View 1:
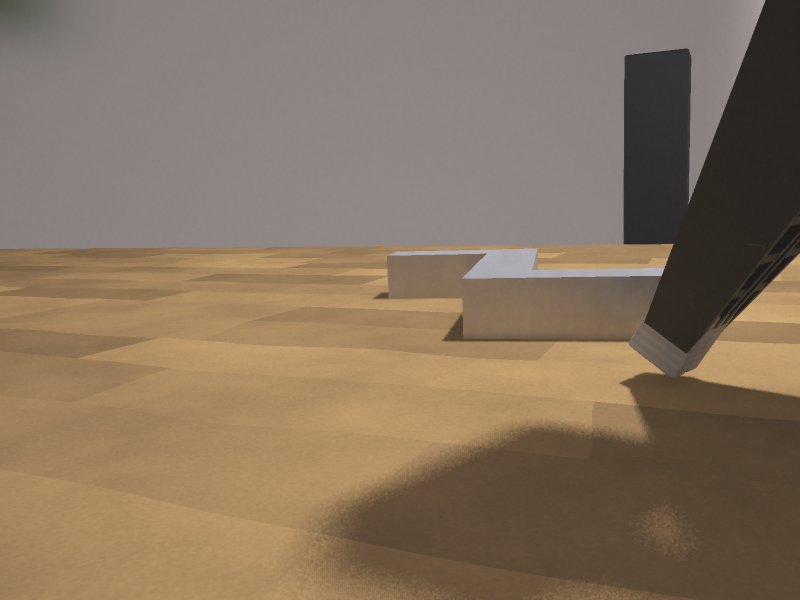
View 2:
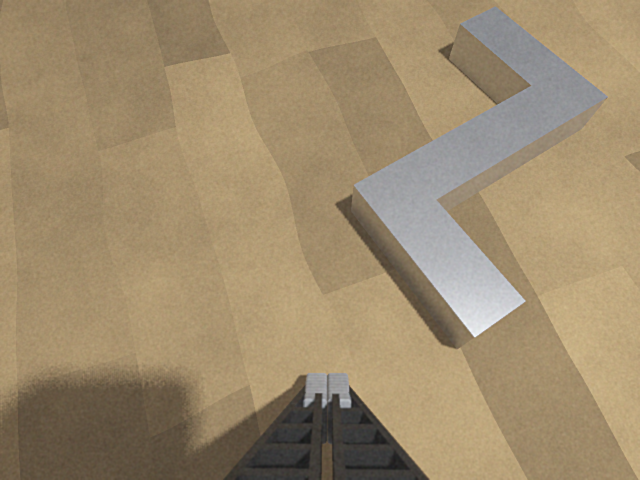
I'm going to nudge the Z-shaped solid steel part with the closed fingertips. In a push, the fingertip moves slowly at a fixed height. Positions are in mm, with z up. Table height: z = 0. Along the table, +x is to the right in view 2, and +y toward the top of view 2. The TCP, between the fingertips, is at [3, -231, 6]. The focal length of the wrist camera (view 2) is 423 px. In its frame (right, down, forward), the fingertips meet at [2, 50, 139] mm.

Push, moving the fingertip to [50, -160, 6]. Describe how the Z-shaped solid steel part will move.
It slides along with almost no turn.

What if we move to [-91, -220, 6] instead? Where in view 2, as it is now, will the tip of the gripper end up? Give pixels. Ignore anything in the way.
[50, 361]

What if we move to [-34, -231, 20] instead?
[202, 387]
